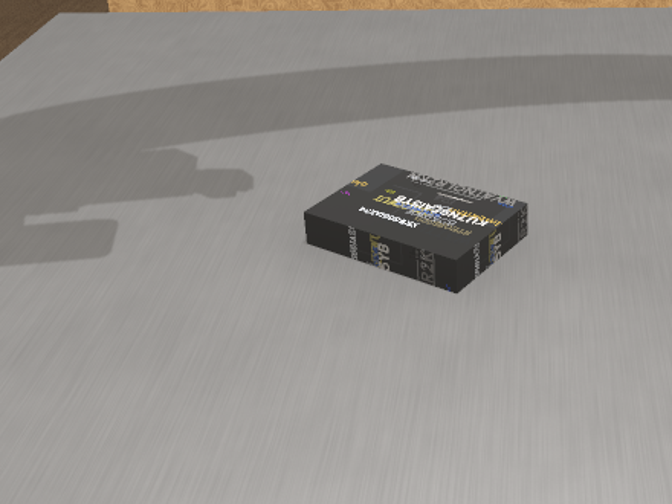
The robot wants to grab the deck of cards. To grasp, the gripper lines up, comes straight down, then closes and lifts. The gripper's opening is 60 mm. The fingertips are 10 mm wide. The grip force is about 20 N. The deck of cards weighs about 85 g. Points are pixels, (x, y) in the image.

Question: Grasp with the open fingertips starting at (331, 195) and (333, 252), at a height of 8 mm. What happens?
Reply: It slips out as the fingers close.
